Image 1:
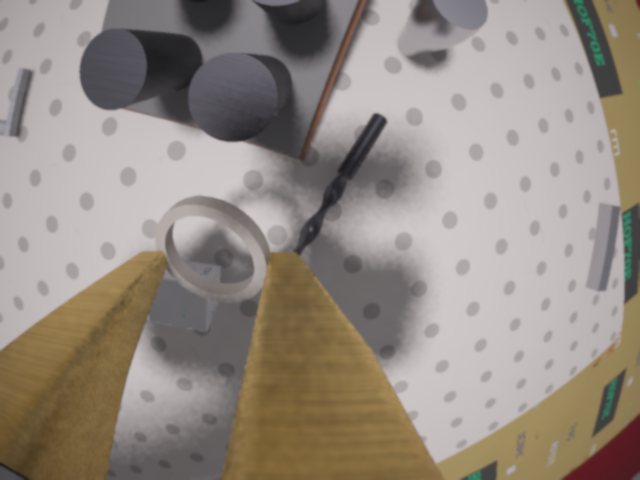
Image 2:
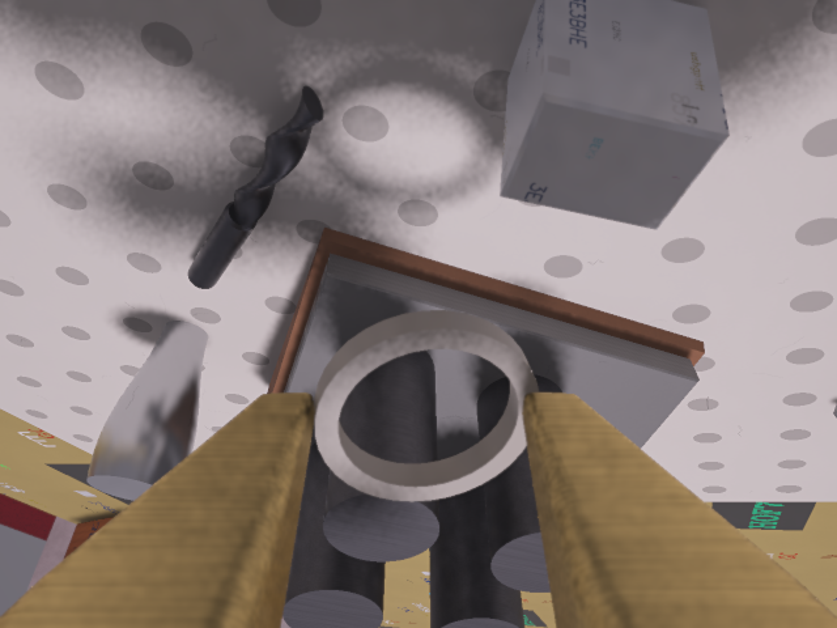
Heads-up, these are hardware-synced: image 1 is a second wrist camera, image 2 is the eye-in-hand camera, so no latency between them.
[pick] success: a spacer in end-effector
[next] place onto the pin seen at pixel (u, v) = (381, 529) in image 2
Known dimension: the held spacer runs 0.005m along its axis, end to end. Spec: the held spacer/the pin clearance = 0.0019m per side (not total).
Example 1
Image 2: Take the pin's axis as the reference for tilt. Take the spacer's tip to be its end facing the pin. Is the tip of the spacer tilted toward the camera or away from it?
away

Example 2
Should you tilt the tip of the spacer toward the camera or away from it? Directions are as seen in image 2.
toward

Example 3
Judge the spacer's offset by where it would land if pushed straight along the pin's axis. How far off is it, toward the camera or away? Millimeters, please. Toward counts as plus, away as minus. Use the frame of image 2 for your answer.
+37.8 mm

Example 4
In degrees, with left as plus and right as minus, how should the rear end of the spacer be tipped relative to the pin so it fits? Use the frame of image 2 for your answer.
+8.2°

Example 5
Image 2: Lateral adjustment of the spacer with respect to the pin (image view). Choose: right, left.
Left

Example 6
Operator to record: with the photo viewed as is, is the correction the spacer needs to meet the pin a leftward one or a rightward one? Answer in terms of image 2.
Leftward
